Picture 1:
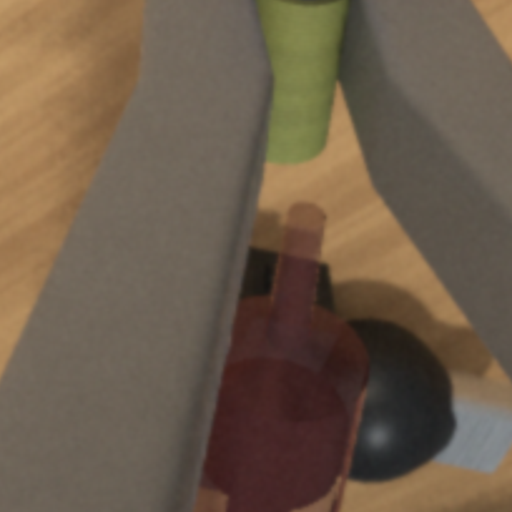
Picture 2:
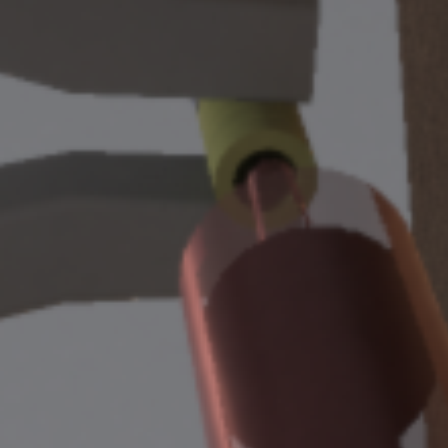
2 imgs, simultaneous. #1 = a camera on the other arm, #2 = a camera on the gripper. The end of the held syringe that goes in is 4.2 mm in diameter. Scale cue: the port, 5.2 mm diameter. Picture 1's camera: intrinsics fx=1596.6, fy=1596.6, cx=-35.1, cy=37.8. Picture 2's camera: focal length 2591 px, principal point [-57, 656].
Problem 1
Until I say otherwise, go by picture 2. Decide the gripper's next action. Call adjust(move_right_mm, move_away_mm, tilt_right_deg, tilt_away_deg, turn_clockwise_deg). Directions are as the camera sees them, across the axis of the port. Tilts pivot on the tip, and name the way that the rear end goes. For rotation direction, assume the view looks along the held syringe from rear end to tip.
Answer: adjust(-0.4, 3.4, 0, 0, 0)
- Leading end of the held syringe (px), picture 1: [306, 214]
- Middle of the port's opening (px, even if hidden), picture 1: [279, 133]
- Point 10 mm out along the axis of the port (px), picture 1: [267, 218]
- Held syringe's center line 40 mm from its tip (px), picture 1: [260, 495]
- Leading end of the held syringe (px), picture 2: [271, 181]
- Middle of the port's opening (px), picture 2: [266, 180]
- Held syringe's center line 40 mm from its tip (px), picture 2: [336, 417]
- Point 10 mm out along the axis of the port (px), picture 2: [279, 229]
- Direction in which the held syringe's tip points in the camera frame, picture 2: [0.01, -0.52, 0.85]
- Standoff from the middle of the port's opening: 8.8 mm
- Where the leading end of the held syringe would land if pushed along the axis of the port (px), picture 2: [260, 139]
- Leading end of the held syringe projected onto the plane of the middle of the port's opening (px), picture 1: [319, 139]
